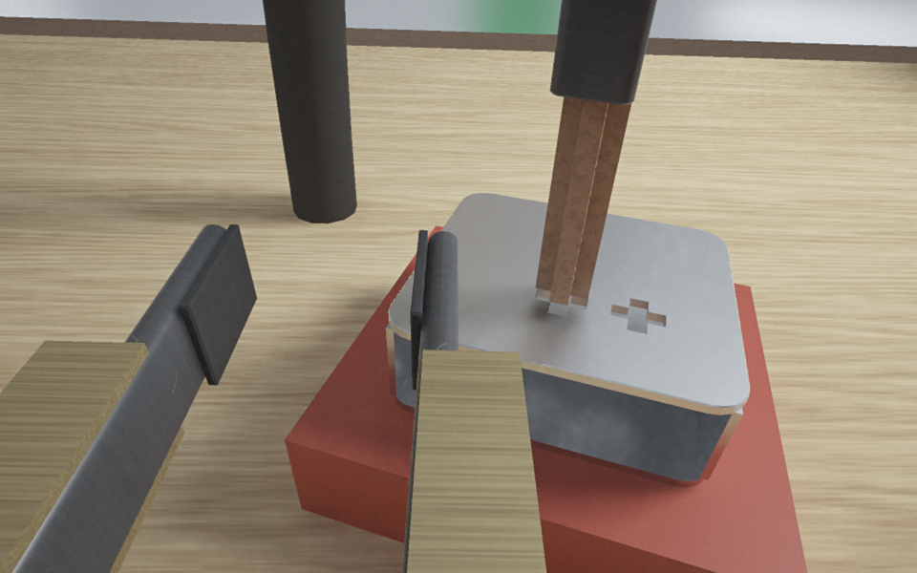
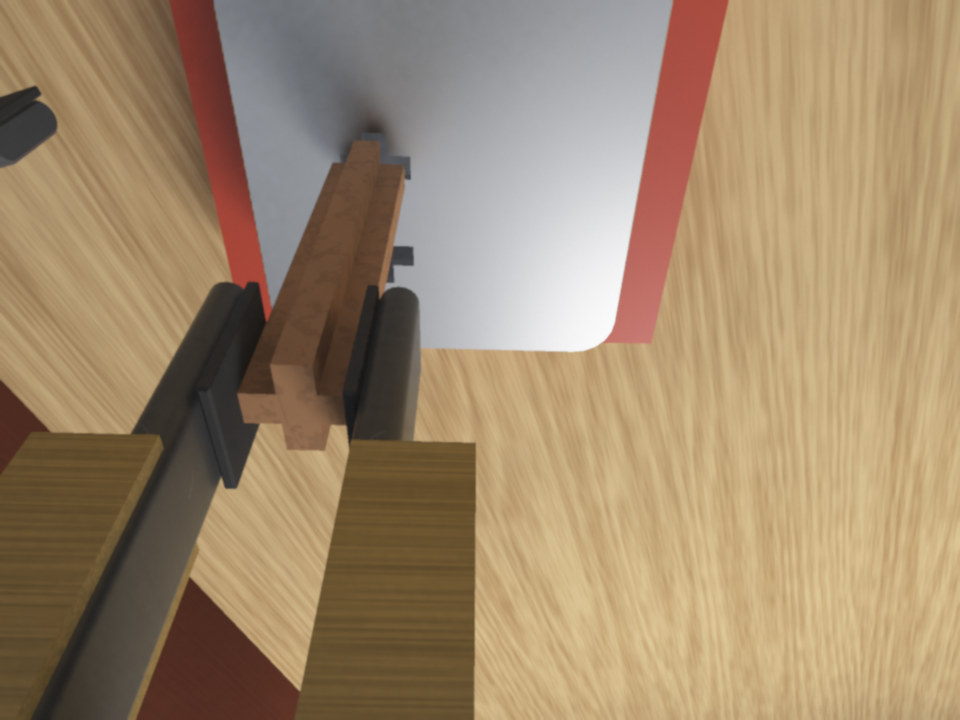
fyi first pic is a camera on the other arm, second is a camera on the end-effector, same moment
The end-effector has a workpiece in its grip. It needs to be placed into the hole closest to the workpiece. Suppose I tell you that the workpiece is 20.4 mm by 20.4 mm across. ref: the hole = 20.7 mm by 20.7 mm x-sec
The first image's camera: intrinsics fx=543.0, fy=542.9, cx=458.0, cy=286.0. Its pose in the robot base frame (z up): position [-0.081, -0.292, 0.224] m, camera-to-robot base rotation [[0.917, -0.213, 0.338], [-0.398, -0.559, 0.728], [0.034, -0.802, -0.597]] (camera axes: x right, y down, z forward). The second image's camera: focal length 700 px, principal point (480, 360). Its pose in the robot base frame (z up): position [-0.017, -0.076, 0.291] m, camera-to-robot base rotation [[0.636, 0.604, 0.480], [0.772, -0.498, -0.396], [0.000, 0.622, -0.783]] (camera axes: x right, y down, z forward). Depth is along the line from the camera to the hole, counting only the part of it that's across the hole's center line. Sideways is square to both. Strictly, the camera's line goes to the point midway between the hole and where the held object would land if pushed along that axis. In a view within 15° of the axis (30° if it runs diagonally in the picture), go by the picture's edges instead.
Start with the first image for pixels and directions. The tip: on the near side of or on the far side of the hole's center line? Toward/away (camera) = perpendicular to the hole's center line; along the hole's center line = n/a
Near side

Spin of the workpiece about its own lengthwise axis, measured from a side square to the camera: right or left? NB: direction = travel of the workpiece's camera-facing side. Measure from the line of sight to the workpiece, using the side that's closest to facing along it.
Left

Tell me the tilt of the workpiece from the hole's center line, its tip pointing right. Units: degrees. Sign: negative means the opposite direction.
0

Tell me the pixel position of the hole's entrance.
(561, 299)

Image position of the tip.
(562, 288)

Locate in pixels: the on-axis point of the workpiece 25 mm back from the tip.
(573, 233)

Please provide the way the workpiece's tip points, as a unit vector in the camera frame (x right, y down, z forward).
[-0.03, 0.80, 0.60]

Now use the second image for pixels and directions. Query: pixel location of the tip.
(369, 175)

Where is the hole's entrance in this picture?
(375, 167)

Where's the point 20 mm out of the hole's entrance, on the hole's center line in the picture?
(367, 197)

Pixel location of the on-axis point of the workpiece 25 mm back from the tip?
(357, 214)

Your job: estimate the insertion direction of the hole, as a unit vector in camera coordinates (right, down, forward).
[0.00, -0.62, 0.78]

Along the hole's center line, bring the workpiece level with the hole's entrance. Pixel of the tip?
(371, 166)

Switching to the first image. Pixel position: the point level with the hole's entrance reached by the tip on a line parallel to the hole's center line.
(560, 300)
